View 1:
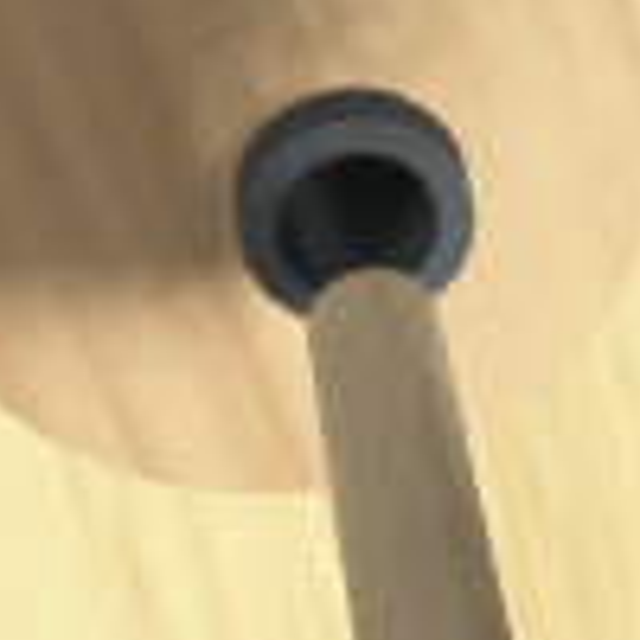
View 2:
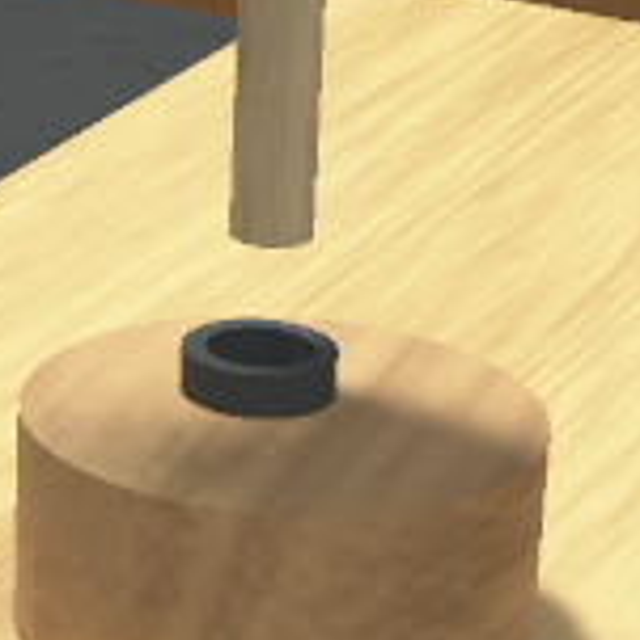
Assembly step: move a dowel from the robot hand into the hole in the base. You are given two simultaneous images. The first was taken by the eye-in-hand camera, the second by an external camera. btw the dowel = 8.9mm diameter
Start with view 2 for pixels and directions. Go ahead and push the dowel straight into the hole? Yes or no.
Yes. It's lined up and straight, so push it straight in.
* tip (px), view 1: (373, 328)
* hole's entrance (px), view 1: (357, 226)
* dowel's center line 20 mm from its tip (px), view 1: (405, 498)
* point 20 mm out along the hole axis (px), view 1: (385, 378)
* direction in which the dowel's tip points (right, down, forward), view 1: [0.03, -0.51, 0.86]
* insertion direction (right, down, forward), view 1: [0.04, -0.51, 0.86]
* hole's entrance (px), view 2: (260, 346)
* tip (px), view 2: (271, 234)
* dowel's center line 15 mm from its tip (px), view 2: (277, 95)
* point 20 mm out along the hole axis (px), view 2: (269, 165)
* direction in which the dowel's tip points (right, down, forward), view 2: [-0.06, 0.88, 0.47]
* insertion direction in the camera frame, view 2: [-0.07, 0.88, 0.47]
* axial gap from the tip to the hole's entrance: 12.3 mm
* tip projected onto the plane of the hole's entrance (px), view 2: (265, 344)
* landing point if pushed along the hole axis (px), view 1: (356, 236)
